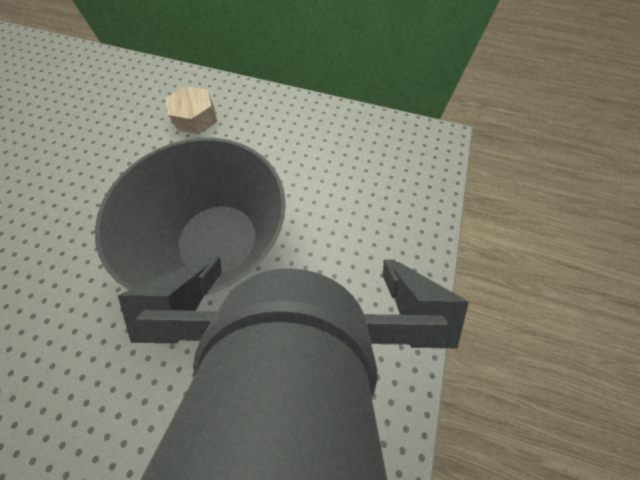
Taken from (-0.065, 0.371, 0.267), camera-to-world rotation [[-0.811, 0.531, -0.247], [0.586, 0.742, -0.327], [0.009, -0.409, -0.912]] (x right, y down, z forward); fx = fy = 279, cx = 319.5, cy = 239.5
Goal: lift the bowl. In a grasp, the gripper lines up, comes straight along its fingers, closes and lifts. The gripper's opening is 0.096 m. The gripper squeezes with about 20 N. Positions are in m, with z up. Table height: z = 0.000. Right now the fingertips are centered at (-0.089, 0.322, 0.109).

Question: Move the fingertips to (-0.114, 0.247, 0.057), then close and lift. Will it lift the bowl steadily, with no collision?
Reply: No
